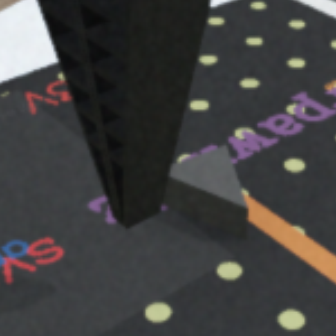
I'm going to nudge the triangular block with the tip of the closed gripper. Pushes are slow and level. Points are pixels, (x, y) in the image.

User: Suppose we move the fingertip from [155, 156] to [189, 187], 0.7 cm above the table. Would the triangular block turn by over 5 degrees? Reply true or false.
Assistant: true
